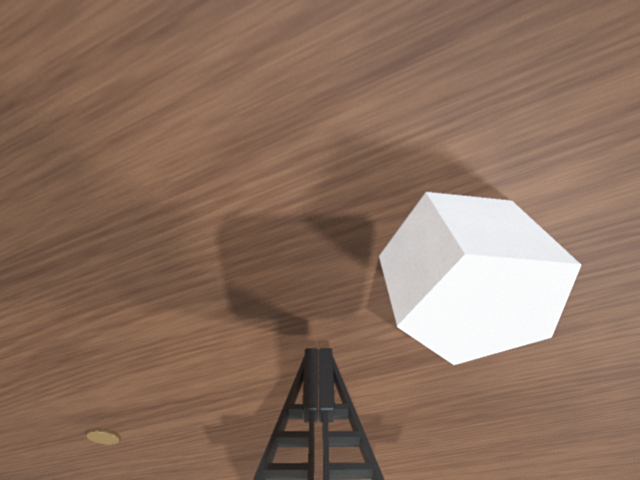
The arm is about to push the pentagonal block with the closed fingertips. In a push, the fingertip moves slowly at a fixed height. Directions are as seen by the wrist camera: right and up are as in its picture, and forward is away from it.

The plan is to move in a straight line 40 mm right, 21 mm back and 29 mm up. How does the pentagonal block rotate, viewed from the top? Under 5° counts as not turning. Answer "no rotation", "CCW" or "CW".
CCW

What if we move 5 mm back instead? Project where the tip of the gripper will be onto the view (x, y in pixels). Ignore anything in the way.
[318, 360]
